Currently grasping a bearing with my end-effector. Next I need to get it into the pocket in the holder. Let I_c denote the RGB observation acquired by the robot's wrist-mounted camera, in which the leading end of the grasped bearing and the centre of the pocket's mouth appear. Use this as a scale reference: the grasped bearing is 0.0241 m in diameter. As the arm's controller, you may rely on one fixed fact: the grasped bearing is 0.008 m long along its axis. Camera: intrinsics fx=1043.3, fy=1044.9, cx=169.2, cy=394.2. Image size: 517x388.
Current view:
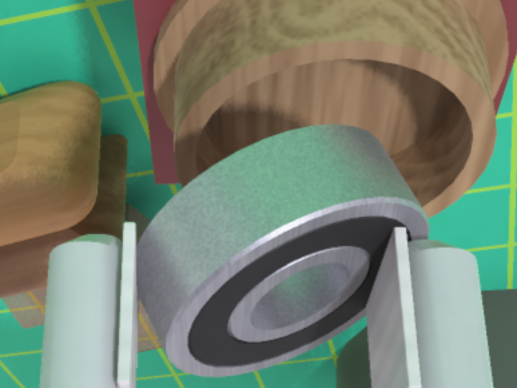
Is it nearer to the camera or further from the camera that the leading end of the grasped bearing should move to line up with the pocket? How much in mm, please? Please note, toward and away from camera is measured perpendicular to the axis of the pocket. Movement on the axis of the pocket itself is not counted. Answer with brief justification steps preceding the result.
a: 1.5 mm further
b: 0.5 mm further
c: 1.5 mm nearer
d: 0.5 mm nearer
Leading end at (260, 226), pocket at (331, 156)
Gap along the axis ≈ 7.9 mm
Pushed straight in, it lands at (258, 152)
Its miss has a component of 10.3 px nearer to the camera
Scale that way ≈ 7.09 px/mm
Offset = 10.3 / 7.09 = 1.5 mm
Answer: a
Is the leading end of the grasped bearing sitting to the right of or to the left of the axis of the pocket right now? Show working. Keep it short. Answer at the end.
Leading end at (260, 226), pocket at (331, 156)
Gap along the axis ≈ 7.9 mm
Pushed straight in, it lands at (258, 152)
Its miss has a component of 73.2 px to the left
Scale that way ≈ 11.32 px/mm
Offset = 73.2 / 11.32 = 6.5 mm
Answer: left
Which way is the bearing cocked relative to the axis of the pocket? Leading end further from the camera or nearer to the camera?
nearer
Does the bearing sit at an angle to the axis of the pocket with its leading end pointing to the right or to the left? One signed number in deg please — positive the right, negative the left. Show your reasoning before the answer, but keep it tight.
Leading end at (260, 226)
10 mm back along its center line: (312, 320)
If it were straight, that would be at (263, 328)
The difference has a component of 49.9 px to the right
At about 12.3 px/mm, that's 49.9 / 12.3 = 4.1 mm
Its tail end leans asin(4.1 / 10) = 24° that way, so its leading end points to the left
Answer: -24
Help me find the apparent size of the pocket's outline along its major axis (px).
277 px
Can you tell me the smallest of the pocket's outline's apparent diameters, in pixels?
172 px
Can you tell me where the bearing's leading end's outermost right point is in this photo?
(386, 168)
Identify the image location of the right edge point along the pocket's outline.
(471, 146)
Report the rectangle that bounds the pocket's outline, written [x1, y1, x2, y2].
[196, 59, 472, 233]
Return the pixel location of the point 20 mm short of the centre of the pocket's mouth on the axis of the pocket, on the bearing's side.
(344, 355)
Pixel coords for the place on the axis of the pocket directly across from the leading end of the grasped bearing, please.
(336, 230)
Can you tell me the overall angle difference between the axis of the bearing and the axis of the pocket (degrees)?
24°
